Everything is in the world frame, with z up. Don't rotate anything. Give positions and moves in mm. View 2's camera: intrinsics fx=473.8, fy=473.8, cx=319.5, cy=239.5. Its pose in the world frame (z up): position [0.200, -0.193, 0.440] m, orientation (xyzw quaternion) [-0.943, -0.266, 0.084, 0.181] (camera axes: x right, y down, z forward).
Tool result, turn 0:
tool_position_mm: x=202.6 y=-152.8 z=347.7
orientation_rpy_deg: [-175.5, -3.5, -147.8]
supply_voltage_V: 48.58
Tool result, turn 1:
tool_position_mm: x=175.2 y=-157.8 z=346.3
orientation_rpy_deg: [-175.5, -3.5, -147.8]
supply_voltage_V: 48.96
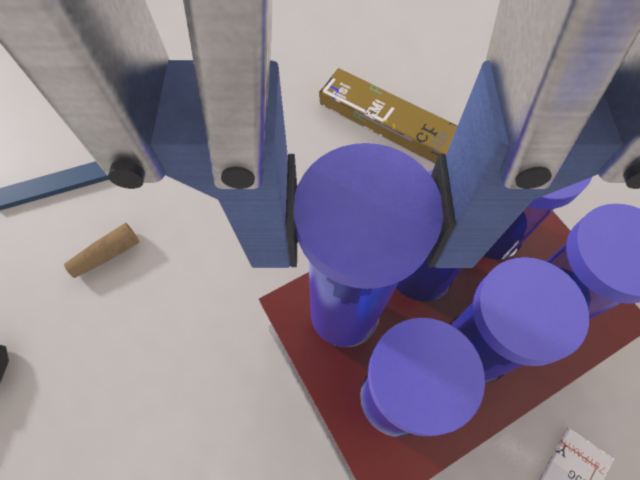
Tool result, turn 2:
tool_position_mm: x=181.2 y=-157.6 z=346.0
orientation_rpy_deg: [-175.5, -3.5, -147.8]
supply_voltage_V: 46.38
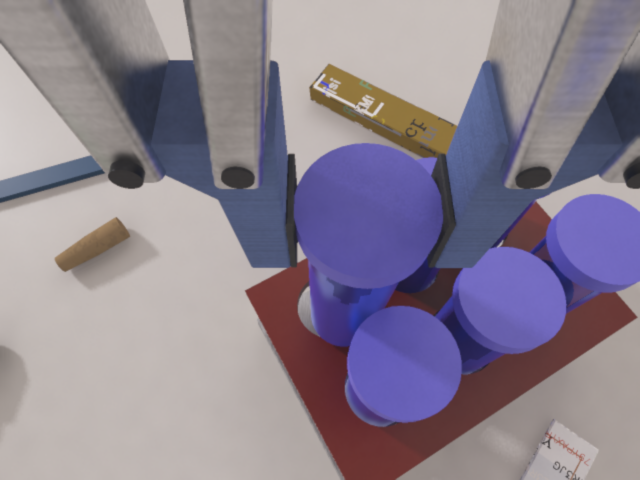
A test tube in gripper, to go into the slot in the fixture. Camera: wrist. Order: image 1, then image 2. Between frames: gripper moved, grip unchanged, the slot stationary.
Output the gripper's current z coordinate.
346.0
